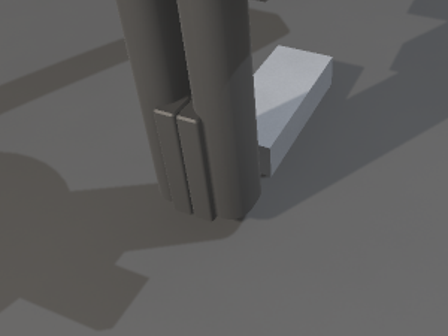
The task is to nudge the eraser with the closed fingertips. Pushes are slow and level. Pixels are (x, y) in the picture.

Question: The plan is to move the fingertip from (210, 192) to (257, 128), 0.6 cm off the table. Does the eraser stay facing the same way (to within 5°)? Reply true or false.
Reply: true
